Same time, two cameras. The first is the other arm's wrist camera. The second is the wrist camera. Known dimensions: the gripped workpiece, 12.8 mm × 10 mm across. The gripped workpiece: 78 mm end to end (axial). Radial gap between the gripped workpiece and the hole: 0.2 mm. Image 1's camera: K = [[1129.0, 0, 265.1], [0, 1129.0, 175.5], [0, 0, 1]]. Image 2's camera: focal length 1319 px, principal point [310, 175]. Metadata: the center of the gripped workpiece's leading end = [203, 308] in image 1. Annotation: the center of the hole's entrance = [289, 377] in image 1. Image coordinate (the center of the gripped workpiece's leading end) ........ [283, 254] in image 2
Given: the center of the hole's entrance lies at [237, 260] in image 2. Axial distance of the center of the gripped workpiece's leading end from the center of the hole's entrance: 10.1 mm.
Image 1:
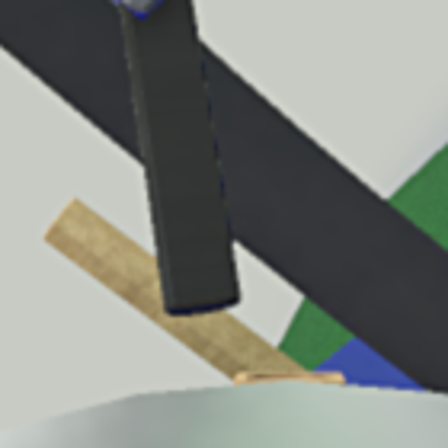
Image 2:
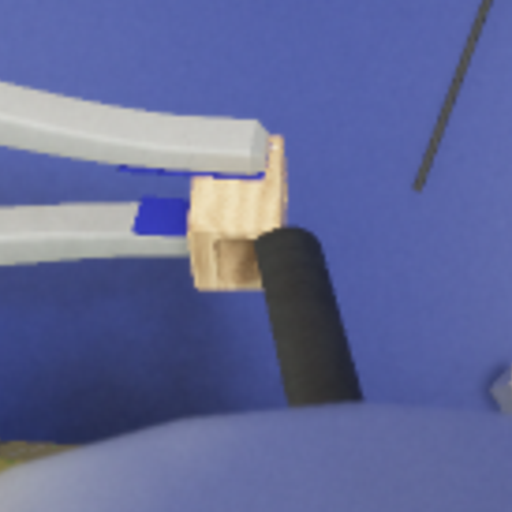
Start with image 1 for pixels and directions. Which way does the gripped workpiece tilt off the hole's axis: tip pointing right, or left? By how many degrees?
right, 9°
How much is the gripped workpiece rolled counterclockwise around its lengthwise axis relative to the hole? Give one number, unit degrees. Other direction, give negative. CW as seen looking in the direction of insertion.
16
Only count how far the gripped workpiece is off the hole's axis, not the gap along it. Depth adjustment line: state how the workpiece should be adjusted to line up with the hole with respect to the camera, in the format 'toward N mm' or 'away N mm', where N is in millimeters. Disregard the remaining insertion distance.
toward 9.8 mm
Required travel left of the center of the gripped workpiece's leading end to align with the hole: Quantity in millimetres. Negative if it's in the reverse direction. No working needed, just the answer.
-13.3
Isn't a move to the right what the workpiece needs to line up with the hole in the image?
Yes
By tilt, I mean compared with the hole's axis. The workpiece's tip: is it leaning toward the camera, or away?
toward
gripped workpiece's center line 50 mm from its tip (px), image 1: [160, 24]
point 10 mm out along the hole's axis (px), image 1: [289, 310]
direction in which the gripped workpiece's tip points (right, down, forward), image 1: [0.16, 0.95, -0.27]
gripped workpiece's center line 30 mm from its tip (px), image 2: [315, 386]
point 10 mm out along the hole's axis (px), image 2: [234, 306]
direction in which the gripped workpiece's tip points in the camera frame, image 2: [-0.17, -0.59, 0.79]
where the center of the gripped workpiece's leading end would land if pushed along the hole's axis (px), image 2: [285, 208]
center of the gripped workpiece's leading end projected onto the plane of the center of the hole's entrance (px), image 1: [203, 372]
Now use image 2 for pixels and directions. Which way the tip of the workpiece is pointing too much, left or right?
It points too much to the left.
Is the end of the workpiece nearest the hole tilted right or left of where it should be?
left
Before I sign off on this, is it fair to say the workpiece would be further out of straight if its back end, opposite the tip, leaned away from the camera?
No
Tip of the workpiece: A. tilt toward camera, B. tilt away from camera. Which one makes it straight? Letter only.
A
